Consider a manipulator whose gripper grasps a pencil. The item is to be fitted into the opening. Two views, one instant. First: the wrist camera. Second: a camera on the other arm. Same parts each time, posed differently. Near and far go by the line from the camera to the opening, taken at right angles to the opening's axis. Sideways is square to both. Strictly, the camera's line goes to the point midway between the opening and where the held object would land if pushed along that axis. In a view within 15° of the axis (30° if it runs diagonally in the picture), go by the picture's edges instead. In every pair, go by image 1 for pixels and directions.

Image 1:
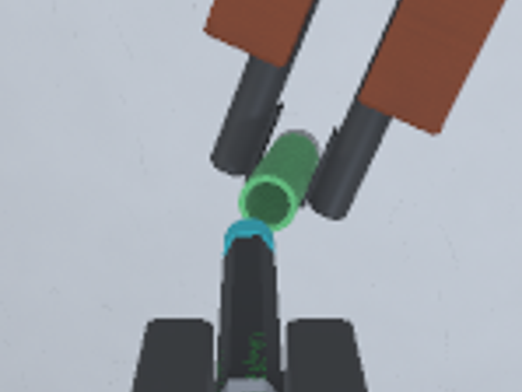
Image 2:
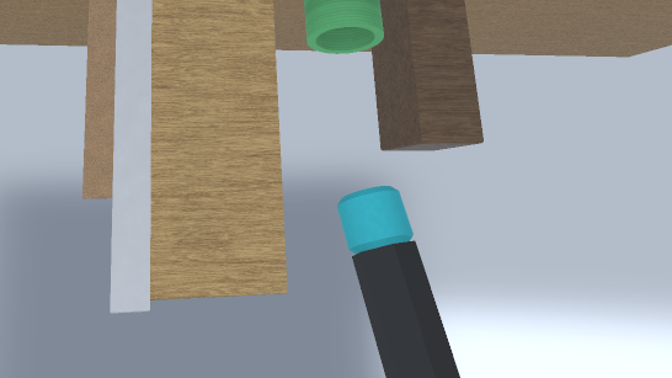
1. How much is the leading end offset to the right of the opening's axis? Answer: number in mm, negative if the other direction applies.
+0.3

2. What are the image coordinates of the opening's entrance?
(267, 204)

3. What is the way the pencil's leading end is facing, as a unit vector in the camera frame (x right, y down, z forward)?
[0.00, -0.48, 0.88]

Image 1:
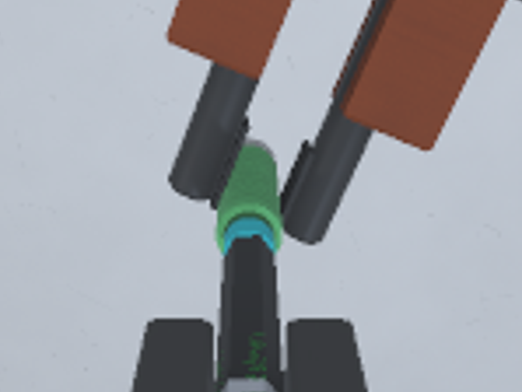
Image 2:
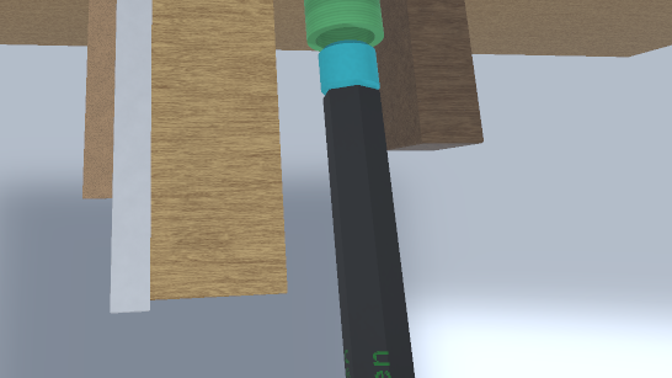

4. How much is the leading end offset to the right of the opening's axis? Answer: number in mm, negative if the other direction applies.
0.0

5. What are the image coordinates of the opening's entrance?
(249, 236)

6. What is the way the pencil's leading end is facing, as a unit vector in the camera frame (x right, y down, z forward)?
[0.00, -0.48, 0.88]

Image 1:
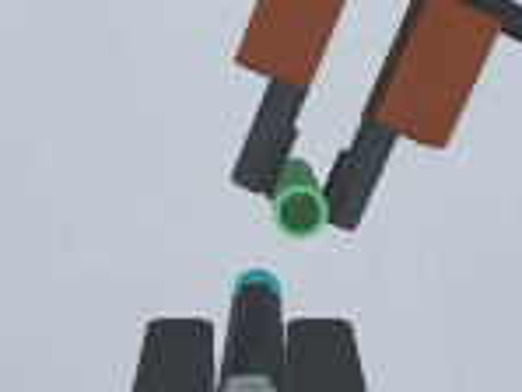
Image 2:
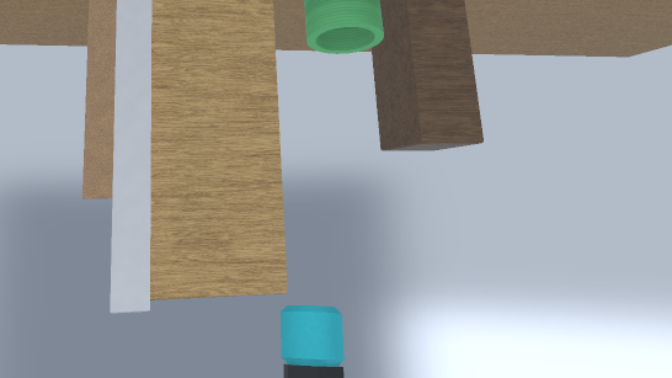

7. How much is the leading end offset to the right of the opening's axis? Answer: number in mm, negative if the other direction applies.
-11.7

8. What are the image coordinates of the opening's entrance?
(300, 212)

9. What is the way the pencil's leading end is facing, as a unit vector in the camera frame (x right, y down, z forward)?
[0.02, -0.30, 0.95]
